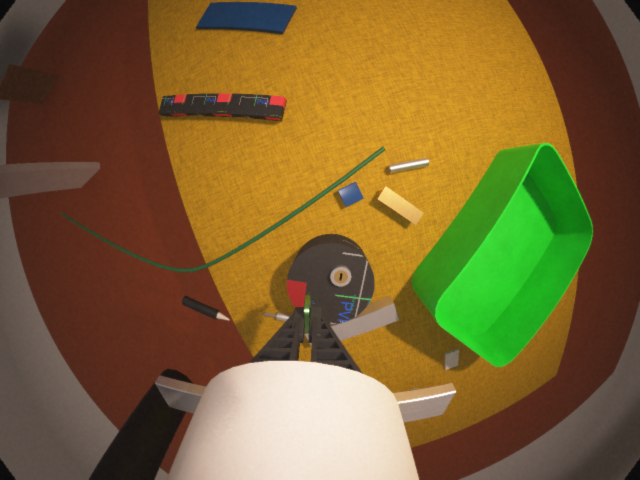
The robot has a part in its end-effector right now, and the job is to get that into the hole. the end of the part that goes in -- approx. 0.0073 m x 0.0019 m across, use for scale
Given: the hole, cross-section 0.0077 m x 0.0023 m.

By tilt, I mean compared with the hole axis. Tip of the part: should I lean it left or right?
Right.
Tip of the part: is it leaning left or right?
Left.
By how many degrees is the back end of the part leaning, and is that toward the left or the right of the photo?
3°, toward the right.
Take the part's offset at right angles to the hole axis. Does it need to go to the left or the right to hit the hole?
right
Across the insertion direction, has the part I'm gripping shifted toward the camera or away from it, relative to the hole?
It has shifted away from the camera.
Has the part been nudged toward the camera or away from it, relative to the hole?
Away from it
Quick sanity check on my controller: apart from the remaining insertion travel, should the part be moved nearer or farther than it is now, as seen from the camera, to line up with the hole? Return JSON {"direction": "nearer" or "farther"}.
{"direction": "nearer"}
